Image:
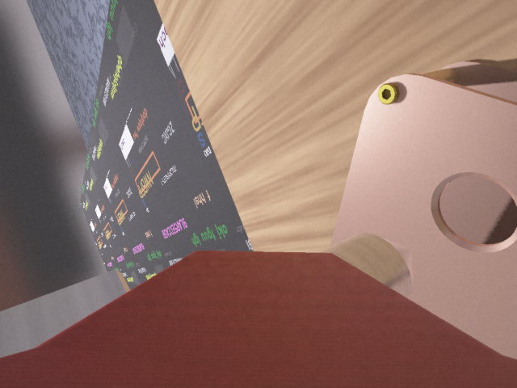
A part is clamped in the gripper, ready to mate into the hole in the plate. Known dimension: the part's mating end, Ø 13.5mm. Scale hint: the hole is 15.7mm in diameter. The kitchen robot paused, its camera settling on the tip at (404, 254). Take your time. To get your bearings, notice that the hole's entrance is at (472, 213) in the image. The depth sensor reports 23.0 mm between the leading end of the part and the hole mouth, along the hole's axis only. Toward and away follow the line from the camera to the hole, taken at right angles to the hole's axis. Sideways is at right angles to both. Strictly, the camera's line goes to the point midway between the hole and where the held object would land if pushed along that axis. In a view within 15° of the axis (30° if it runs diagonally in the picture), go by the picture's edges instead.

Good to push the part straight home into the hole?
No. Swing the part's back end 3.1° toward the bottom of the picture, pivoting on its tip. Shift the part 1 mm toward the bottom of the picture. Then slide it straight in.

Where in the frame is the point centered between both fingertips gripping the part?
(262, 307)

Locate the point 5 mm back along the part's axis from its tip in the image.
(386, 264)

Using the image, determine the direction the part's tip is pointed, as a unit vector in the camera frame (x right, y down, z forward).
[0.81, -0.27, 0.51]

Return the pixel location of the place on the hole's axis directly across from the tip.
(411, 258)

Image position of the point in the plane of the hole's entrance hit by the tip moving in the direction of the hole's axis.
(465, 210)
